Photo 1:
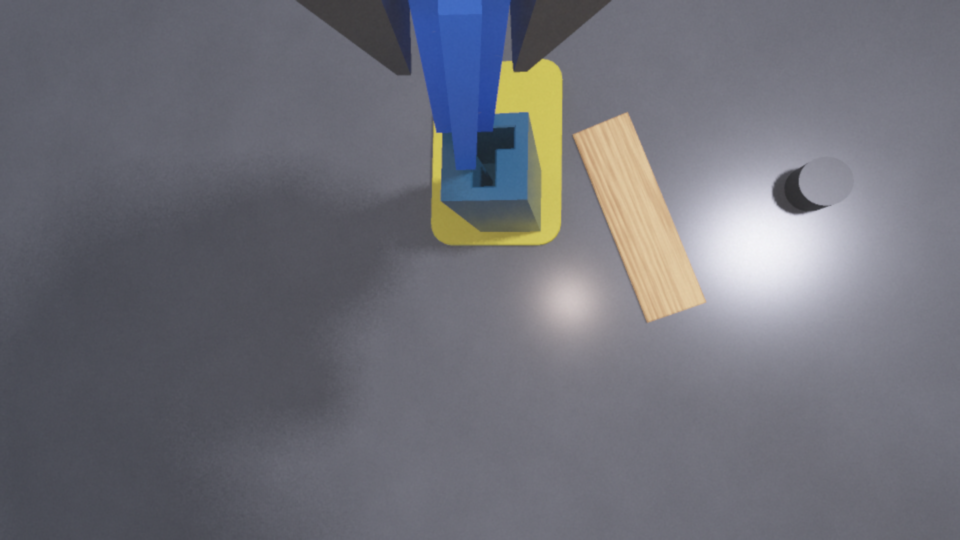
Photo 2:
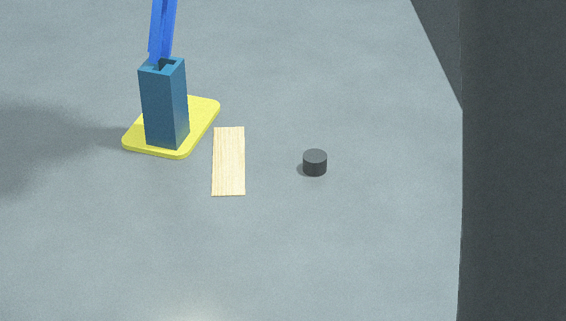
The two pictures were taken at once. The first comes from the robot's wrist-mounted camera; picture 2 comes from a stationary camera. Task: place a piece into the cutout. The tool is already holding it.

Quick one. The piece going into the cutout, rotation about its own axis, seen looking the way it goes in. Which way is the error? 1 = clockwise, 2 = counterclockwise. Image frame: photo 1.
2
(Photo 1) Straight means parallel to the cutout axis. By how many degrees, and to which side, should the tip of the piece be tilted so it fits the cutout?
11° to the right
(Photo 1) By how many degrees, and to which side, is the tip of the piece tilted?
11° to the left
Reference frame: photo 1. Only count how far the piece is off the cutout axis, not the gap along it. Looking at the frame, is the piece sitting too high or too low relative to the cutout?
Too high
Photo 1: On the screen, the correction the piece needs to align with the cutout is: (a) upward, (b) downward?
(b) downward
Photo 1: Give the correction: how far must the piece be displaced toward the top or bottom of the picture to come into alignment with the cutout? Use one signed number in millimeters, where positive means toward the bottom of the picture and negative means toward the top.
+4.3 mm
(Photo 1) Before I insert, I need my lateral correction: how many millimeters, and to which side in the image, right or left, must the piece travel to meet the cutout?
5.6 mm, right
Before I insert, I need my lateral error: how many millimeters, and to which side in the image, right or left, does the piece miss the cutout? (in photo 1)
5.6 mm, left
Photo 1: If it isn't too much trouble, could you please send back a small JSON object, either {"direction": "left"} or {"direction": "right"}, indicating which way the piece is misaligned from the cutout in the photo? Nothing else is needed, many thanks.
{"direction": "left"}
